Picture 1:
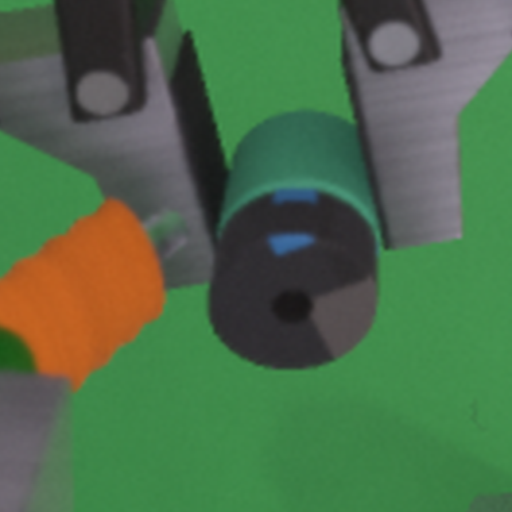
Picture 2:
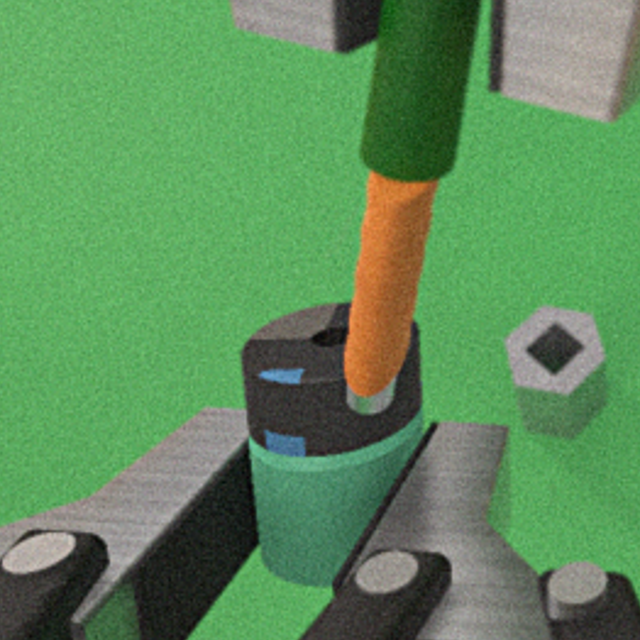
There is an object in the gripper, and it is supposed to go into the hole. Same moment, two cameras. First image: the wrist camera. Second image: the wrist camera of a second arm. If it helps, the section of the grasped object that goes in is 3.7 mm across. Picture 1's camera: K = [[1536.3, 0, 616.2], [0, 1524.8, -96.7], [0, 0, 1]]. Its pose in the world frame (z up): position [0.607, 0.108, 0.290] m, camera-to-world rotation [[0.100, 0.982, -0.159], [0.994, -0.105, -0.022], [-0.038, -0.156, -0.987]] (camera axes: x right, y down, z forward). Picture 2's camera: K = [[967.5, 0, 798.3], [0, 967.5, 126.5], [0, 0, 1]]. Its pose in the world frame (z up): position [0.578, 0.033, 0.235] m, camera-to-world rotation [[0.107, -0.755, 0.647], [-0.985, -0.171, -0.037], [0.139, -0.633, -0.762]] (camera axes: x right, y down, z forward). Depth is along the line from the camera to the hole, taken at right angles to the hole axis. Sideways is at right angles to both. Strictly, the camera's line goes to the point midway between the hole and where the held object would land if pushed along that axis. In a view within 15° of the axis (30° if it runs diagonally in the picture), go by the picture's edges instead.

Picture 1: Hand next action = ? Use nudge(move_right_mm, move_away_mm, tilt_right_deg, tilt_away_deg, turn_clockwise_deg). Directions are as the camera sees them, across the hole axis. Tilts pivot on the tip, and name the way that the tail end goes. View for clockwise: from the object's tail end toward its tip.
nudge(12.0, 8.1, 20, 10, 0)
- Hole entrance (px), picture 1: (292, 306)
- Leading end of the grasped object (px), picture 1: (169, 229)
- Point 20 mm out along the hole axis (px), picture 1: (277, 462)
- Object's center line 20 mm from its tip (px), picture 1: (49, 324)
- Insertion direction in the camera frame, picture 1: [-0.13, -0.40, 0.91]
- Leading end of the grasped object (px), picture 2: (369, 397)
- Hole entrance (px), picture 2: (332, 336)
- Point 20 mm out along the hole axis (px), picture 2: (318, 141)
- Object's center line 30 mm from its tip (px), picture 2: (414, 121)
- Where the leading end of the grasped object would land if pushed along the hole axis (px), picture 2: (370, 408)
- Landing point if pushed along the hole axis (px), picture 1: (171, 221)
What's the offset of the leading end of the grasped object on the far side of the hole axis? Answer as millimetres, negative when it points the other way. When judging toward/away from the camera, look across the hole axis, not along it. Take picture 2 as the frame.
-14.2
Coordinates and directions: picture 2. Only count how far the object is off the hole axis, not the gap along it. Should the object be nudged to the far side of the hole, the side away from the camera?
Yes
